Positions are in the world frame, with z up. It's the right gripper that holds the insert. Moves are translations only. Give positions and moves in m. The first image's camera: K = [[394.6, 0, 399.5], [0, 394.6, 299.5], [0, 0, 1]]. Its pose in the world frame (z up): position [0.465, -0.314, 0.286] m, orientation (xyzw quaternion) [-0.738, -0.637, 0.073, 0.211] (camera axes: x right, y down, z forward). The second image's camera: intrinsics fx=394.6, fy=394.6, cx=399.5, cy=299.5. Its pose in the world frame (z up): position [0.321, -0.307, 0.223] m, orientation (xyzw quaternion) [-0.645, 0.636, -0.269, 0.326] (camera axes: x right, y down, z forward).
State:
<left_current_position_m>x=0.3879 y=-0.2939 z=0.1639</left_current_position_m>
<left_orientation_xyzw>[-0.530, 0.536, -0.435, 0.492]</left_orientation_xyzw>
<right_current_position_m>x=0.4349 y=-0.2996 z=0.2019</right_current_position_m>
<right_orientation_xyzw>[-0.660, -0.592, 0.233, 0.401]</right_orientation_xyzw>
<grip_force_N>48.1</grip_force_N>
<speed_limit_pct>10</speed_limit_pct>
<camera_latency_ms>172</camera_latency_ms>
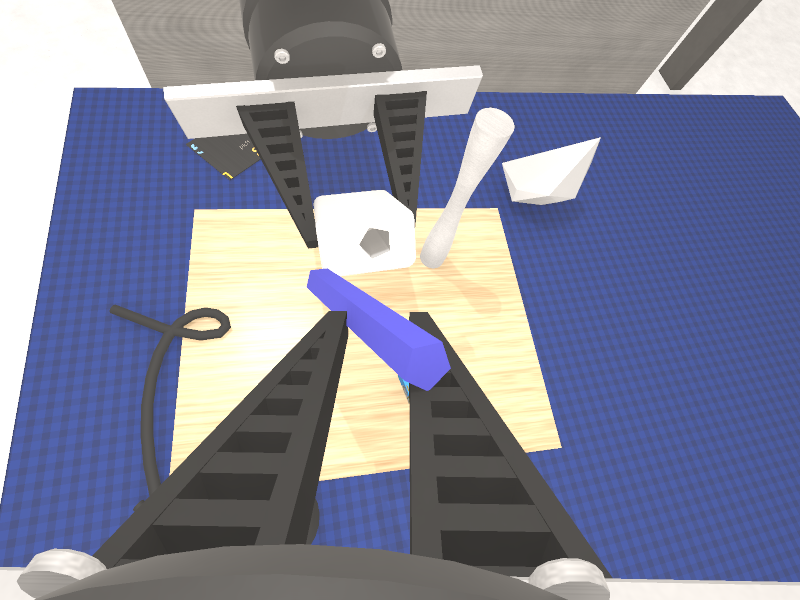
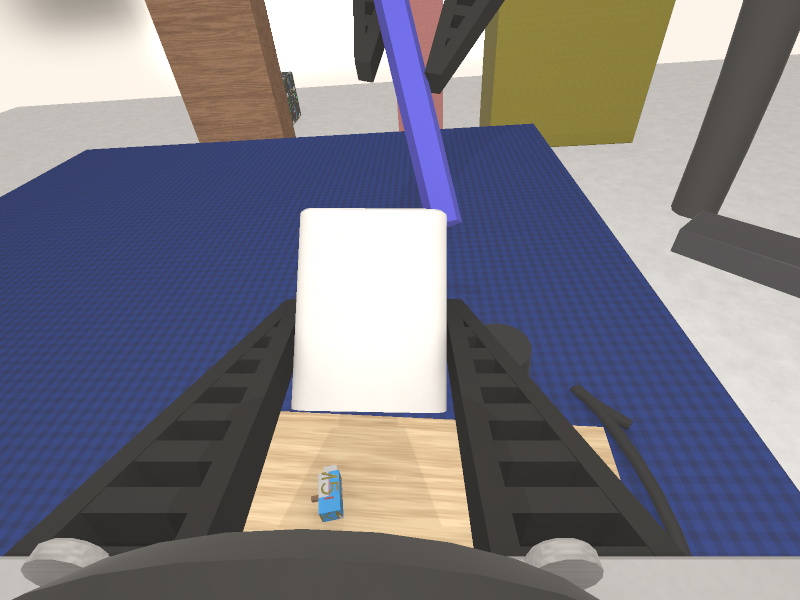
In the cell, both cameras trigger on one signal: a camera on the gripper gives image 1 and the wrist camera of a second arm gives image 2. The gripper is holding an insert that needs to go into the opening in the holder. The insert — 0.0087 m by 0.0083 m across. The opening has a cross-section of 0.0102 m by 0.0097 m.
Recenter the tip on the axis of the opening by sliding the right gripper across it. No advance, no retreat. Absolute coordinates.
x=0.4282 y=-0.2813 z=0.2099
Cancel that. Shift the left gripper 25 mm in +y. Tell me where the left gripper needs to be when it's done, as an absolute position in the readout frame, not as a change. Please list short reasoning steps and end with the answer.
Now at x=0.3879 y=-0.2939 z=0.1639
Move by x=0.0000 y=0.0250 z=0.0000
x: 0.3879 + 0.0000 = 0.3879
y: -0.2939 + 0.0250 = -0.2689
z: 0.1639 + 0.0000 = 0.1639
Answer: x=0.3879 y=-0.2689 z=0.1639
